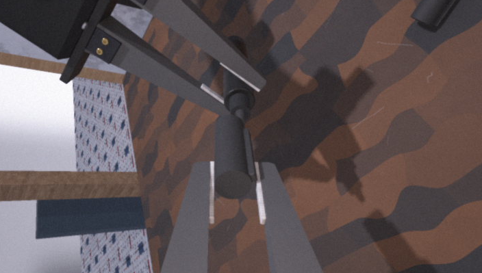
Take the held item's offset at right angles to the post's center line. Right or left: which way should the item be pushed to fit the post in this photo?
It should be pushed to the right.
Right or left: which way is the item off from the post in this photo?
It's off to the left.
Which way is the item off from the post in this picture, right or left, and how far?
Left, 7 mm
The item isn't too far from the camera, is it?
No, it isn't.
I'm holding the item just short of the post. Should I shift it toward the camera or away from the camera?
I should shift it away from the camera.
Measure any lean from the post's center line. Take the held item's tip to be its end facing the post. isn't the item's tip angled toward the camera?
no
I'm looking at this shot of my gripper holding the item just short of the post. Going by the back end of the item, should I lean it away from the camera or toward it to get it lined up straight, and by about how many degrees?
Away from the camera, 5°
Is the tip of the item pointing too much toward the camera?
No
